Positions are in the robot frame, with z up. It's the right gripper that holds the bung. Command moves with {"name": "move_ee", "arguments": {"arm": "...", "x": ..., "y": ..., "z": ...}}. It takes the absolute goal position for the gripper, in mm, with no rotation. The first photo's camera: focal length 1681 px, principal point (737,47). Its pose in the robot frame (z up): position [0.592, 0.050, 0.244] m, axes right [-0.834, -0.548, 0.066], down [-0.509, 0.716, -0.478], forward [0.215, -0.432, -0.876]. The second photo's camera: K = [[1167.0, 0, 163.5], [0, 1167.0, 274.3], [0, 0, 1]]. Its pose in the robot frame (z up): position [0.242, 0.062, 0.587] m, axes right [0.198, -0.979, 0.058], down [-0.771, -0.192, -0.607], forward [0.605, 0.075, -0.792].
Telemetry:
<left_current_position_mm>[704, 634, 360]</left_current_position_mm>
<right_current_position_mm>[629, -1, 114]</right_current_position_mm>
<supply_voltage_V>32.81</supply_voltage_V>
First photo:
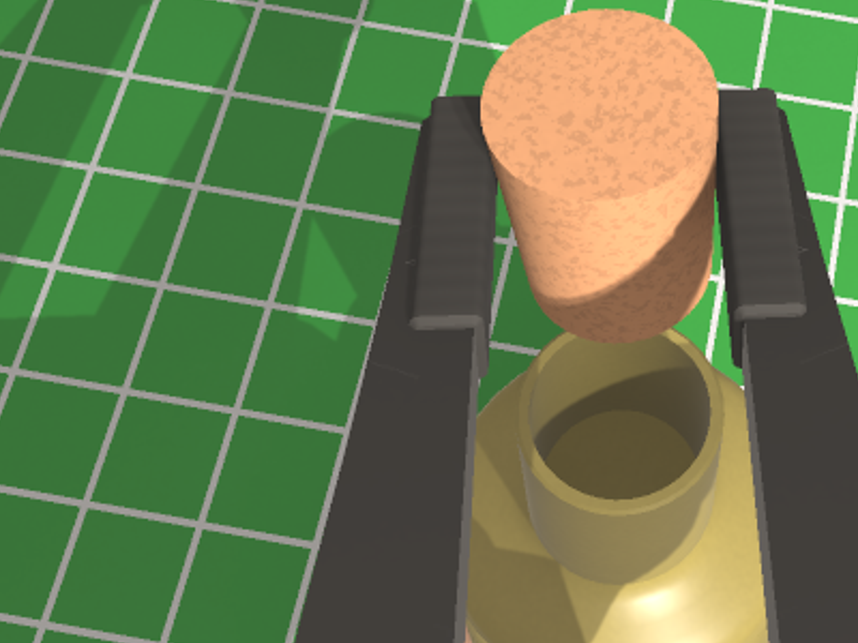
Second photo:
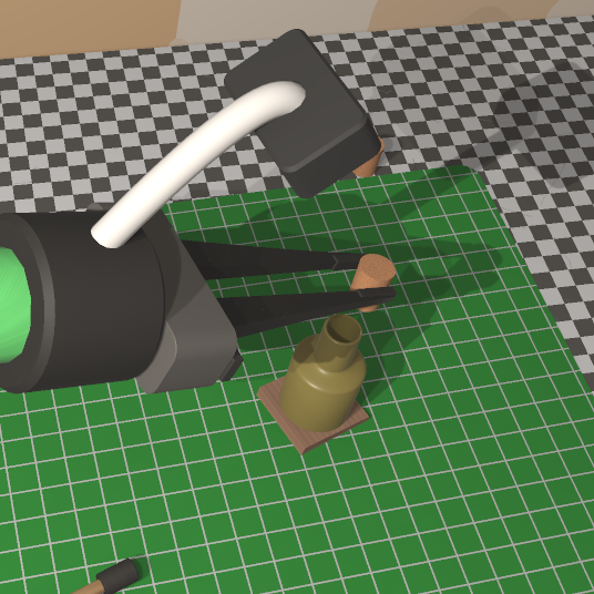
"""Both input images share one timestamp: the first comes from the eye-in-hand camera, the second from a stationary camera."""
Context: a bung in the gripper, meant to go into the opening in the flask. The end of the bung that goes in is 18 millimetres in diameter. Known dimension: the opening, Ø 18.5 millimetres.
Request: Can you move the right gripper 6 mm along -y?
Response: {"name": "move_ee", "arguments": {"arm": "right", "x": 629, "y": -7, "z": 114}}
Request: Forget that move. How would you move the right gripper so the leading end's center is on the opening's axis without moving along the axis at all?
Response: {"name": "move_ee", "arguments": {"arm": "right", "x": 626, "y": 4, "z": 114}}
